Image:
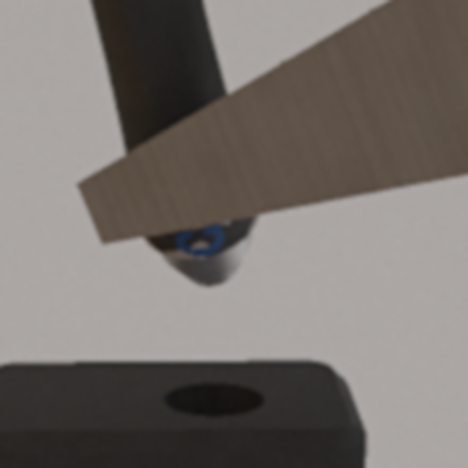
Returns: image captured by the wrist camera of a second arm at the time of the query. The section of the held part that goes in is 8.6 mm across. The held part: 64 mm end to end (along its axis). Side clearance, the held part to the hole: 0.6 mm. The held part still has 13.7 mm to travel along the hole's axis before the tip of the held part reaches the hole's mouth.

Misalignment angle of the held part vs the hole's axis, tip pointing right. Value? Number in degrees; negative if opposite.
9.9
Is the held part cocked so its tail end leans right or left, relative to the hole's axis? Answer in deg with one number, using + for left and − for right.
9.9
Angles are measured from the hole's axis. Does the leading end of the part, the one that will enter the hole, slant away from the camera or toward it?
away
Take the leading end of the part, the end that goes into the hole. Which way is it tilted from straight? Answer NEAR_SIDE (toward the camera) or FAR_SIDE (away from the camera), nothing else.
FAR_SIDE
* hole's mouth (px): (213, 399)
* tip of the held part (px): (212, 267)
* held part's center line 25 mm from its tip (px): (159, 51)
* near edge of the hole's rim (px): (213, 416)
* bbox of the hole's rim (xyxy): [163, 383, 264, 416]
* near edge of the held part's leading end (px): (215, 286)
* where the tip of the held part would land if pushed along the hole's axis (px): (212, 406)
